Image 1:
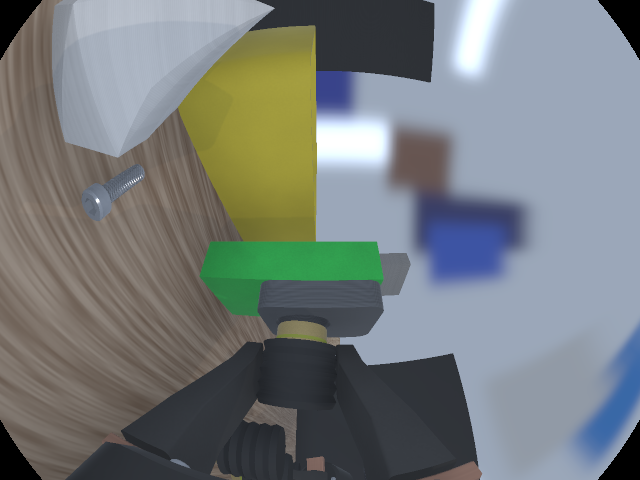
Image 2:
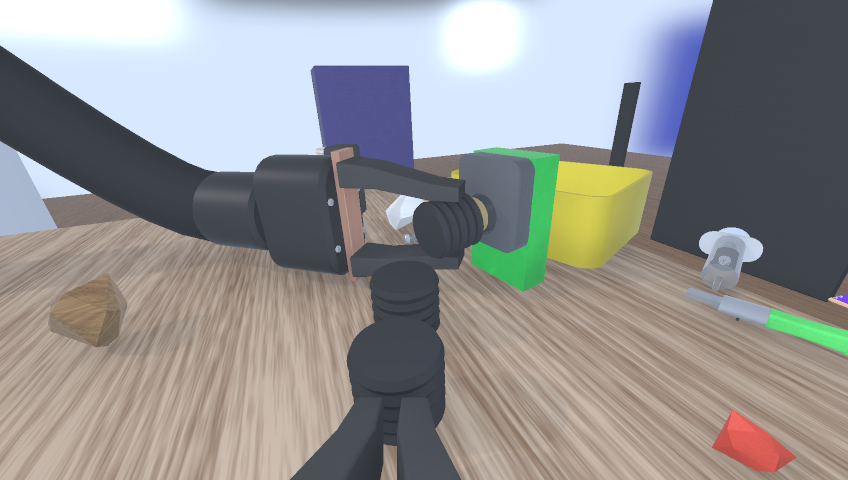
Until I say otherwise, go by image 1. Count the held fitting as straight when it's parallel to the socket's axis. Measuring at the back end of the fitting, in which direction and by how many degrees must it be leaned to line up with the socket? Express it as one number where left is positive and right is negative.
-3°
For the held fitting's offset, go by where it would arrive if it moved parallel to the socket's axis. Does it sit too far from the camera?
No.
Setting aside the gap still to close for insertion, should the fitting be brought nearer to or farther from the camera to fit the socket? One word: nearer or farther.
farther
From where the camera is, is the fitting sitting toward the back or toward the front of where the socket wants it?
front
